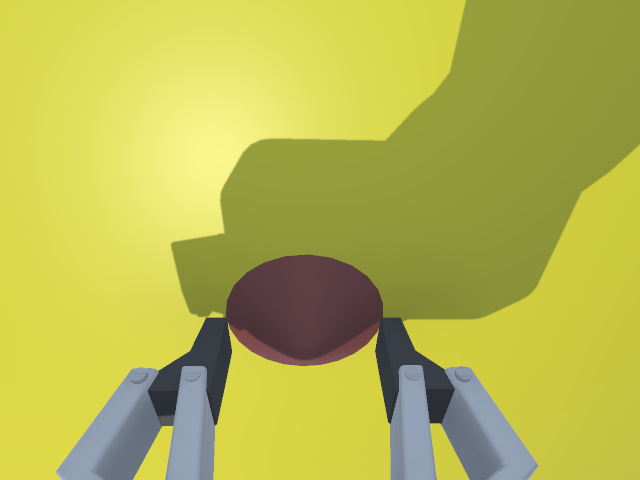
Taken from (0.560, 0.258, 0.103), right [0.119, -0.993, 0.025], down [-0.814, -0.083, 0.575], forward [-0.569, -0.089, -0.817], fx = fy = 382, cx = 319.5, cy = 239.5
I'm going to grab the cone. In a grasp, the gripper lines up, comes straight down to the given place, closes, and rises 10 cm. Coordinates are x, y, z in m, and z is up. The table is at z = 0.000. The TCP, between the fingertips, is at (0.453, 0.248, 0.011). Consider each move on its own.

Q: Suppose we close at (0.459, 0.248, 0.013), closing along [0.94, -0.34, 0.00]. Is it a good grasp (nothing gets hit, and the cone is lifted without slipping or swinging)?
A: No.

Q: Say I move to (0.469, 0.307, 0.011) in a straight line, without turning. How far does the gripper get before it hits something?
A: About 0.015 m
